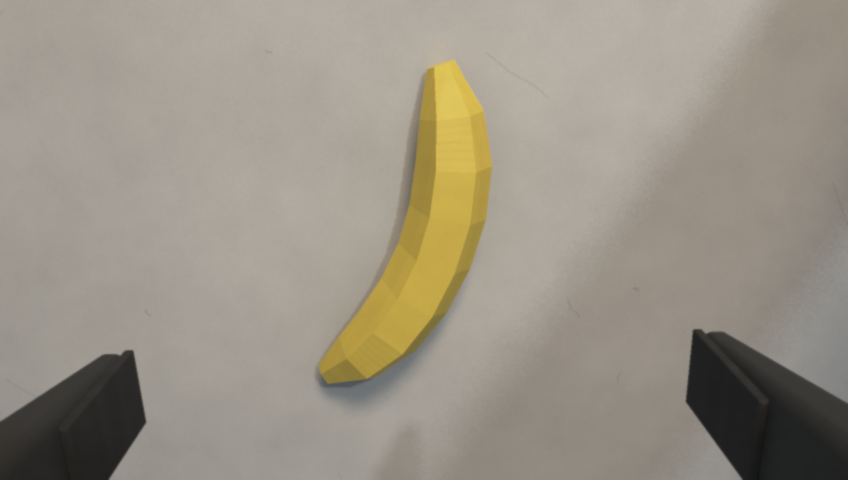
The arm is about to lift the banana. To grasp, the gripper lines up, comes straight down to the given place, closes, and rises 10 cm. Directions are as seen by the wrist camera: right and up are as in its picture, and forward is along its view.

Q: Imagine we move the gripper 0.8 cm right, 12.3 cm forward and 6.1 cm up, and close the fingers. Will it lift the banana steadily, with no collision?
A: Yes

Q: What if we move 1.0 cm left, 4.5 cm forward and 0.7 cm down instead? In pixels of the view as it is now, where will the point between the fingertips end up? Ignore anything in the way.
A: (378, 366)

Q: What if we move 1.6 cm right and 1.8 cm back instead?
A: (510, 397)
